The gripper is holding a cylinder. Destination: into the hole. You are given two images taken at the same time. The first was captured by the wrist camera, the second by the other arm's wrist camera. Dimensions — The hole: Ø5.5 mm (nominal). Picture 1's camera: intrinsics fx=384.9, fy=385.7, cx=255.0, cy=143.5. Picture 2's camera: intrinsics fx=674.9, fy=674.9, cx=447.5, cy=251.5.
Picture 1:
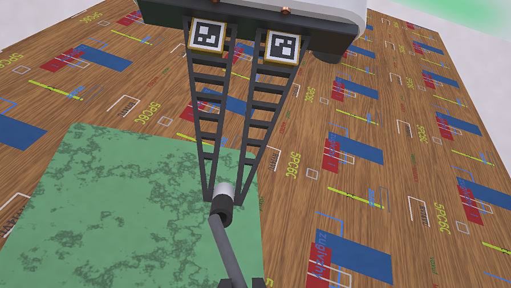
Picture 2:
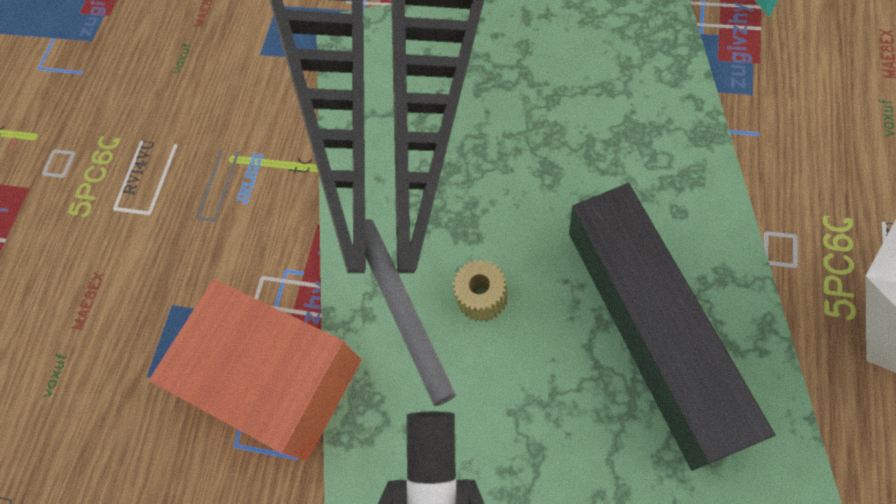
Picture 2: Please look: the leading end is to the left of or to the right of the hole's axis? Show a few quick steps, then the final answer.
Leading end at (444, 400), hole at (430, 414)
Gap along the axis ≈ 3.0 mm
Pushed straight in, it lands at (445, 415)
Its miss has a component of 14.6 px to the right
Scale that way ≈ 5.0 px/mm
Offset = 14.6 / 5.0 = 2.9 mm
So: Right

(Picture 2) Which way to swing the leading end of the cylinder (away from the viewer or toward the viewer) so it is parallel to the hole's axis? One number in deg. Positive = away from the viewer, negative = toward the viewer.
21

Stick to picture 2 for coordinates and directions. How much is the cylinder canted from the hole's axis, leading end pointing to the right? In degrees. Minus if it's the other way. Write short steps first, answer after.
Leading end at (444, 400)
30 mm back along its center line: (386, 276)
If it were straight, that would be at (442, 250)
The difference has a component of 57.6 px to the left
At about 4.75 px/mm, that's 57.6 / 4.75 = 12.1 mm
Its rear end leans asin(12.1 / 30) = 24° that way, so its leading end points to the right
So: 24

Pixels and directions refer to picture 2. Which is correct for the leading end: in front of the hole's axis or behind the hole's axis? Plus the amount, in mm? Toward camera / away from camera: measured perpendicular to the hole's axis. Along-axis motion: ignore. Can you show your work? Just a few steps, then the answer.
Picture 2: leading end at (444, 400), hole at (430, 414)
Picture 1: leading end at (213, 218), hole at (220, 218)
Let g be the gap along the axis, d the offset away from picture 2's camera, and s the offset to the right in picture 2
s ≈ 2.9 mm
In picture 2 it looks 2.7 mm out along the axis: 0.99 g + 0.13 d = 2.7
In picture 1 it looks 0.1 mm out along the axis: 0.53 g + 0.85 d + 0.01 s = 0.1
Solving: g = 3.0 mm, d = -1.8 mm
So: In front, 1.8 mm

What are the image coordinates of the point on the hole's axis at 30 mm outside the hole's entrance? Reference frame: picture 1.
(214, 265)

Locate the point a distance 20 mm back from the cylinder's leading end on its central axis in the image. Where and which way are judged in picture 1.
(229, 260)

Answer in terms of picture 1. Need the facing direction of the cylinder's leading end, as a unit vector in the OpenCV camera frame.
[-0.37, -0.66, 0.66]

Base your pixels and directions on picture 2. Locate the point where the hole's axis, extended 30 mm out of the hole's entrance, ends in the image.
(428, 265)

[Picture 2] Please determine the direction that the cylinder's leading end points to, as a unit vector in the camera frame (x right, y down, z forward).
[0.42, 0.81, -0.41]

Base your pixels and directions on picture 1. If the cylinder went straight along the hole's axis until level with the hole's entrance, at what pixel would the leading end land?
(214, 214)
